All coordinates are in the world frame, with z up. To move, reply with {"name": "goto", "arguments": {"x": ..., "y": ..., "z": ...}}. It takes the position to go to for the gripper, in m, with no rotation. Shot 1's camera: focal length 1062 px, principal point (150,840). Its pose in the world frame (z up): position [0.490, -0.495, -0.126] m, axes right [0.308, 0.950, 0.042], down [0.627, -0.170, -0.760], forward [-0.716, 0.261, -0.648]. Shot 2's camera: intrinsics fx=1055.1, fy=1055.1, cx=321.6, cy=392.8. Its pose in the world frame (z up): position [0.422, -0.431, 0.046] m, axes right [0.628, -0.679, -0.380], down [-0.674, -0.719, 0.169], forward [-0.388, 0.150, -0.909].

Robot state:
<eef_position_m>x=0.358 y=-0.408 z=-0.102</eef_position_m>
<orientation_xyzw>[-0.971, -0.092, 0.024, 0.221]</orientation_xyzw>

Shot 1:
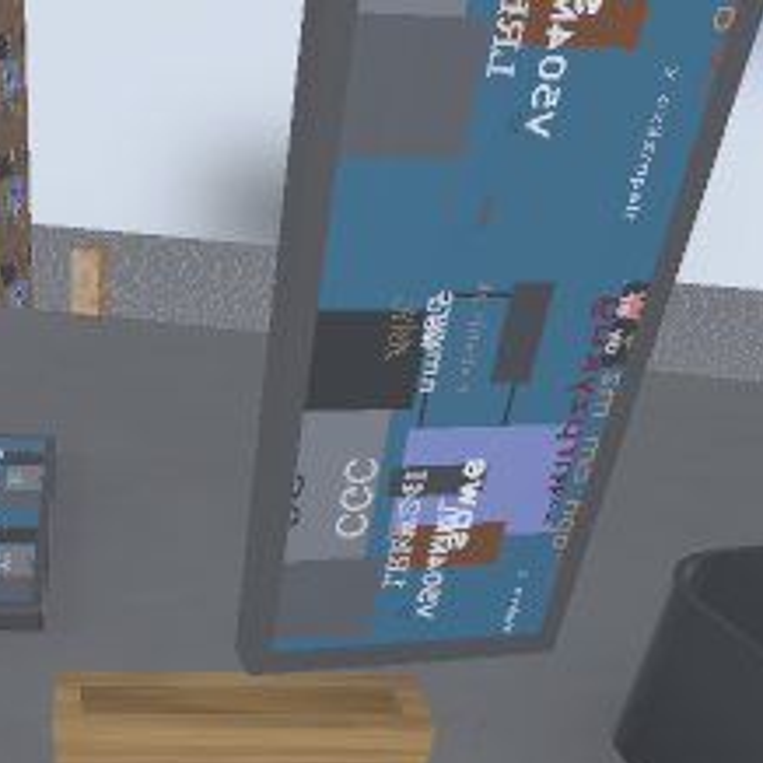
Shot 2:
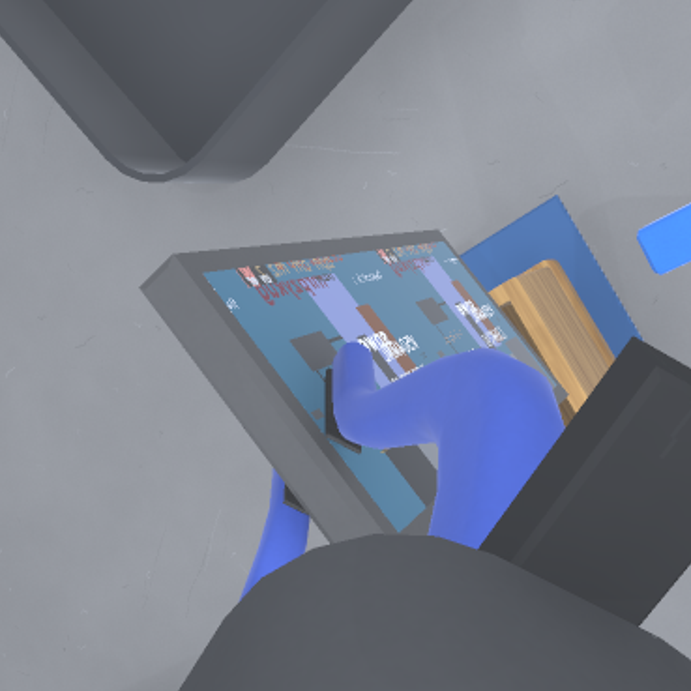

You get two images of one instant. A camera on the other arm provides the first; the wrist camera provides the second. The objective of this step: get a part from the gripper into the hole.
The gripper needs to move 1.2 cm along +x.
{"name": "goto", "arguments": {"x": 0.370, "y": -0.408, "z": -0.102}}
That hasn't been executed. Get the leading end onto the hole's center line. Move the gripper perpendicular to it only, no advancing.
{"name": "goto", "arguments": {"x": 0.352, "y": -0.432, "z": -0.102}}
